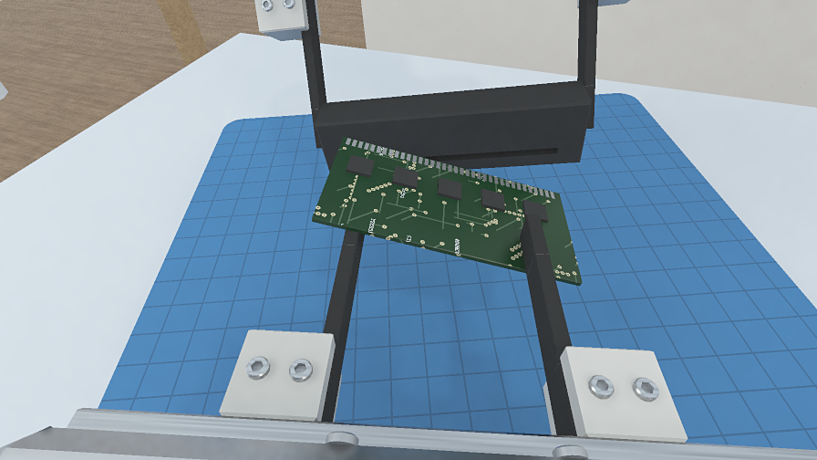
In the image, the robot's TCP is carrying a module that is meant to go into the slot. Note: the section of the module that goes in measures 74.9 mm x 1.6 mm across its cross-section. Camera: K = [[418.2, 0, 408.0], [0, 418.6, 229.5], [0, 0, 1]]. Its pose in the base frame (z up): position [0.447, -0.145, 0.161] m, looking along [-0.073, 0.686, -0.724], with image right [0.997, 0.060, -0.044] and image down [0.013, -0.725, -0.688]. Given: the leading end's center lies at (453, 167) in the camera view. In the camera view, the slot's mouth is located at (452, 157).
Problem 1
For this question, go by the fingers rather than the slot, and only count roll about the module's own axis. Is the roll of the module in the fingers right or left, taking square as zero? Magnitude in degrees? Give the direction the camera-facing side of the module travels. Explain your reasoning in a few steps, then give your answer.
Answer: Across its leading end, its midline runs from (348, 139) to (553, 193)
Square in the fingers, that would run from (347, 159) to (562, 175)
So it's rolled about 13° right
Final answer: right, 13°
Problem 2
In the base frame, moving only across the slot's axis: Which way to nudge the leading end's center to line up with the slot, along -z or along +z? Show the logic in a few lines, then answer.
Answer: Move right ≈ -0.1 mm, along [1.00, 0.00, 0.05]
Move to the far side ≈ 7.7 mm, along [0.05, -0.03, -1.00]
z: -0.1 × 0.05 + 7.7 × -1.0 = -7.7 mm
Final answer: -z
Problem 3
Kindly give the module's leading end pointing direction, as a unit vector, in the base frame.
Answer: [0.03, 1.00, -0.05]
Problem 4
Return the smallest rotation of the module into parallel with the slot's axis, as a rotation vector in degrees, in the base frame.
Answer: [1, 0, 2]
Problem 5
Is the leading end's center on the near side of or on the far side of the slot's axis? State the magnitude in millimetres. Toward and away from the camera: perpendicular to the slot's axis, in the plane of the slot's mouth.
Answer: near side, 7.7 mm
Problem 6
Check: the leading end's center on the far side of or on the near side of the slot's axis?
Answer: near side
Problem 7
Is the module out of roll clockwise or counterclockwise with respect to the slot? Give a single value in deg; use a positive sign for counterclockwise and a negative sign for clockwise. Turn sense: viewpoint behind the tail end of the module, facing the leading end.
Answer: -21
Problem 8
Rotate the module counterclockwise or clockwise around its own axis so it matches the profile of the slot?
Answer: counterclockwise
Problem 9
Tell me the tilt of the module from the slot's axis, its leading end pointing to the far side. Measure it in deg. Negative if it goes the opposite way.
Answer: 1
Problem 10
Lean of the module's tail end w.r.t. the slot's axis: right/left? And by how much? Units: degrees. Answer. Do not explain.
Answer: left, 2°
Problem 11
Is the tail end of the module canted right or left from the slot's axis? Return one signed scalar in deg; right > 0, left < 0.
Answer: -2
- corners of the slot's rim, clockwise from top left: (355, 161), (556, 147), (555, 153), (356, 166)
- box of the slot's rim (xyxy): [355, 147, 556, 166]
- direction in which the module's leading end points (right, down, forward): [0.10, -0.69, 0.72]
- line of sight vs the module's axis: 35°
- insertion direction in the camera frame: [0.06, -0.71, 0.71]
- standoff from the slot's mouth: 16.4 mm
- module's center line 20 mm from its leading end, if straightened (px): (454, 207)
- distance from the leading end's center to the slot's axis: 7.7 mm
